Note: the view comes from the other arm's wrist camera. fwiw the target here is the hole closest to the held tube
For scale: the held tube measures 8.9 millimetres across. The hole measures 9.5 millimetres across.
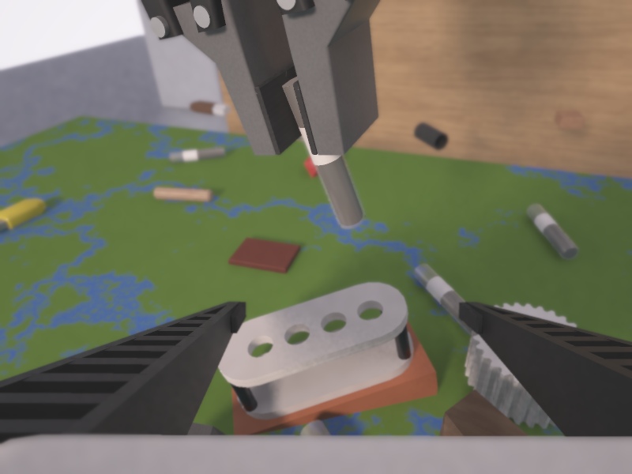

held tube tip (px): (352, 221)
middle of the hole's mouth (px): (369, 310)
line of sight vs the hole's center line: 44°
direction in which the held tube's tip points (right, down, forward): [0.36, 0.79, 0.50]
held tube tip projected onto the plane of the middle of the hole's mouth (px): (371, 306)
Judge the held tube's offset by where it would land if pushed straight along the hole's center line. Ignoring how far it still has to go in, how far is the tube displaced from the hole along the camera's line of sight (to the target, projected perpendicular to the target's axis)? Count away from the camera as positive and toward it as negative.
+1.5 mm
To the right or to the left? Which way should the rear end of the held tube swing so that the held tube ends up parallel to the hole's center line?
right
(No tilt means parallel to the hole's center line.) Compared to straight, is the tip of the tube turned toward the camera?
Yes
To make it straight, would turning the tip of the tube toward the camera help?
No
